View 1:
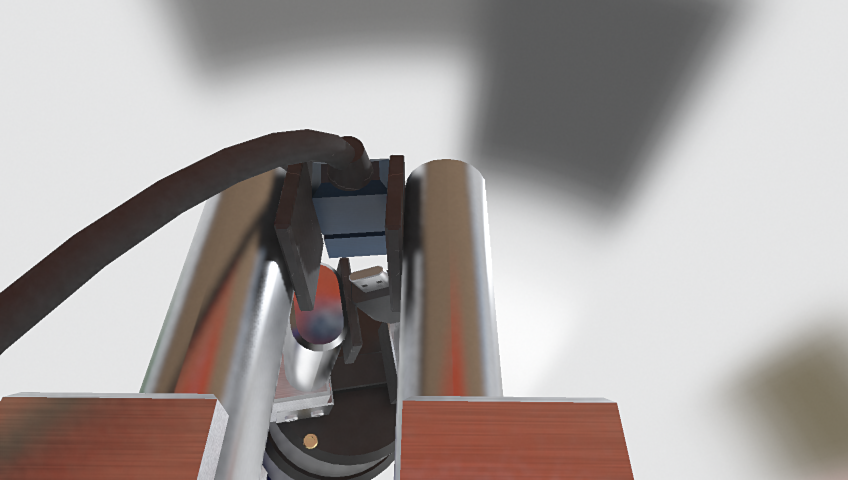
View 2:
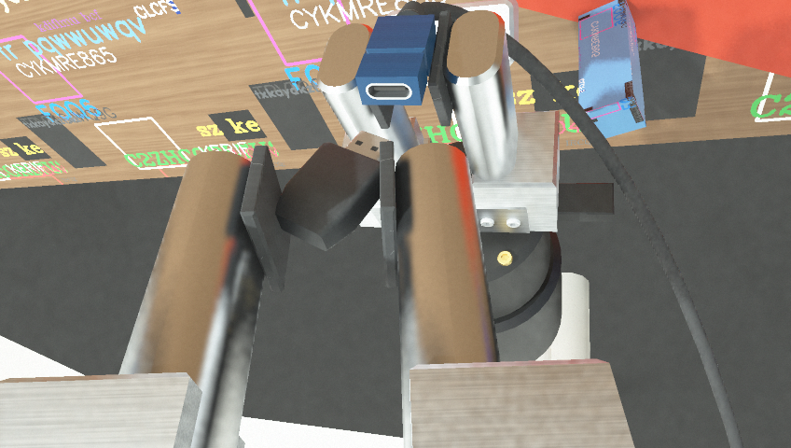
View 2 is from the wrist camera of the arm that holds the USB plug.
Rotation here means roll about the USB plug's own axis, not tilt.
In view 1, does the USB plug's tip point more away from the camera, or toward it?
toward

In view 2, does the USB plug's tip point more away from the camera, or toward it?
away

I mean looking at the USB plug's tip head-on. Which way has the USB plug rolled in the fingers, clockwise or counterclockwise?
clockwise

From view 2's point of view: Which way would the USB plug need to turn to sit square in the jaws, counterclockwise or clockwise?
clockwise
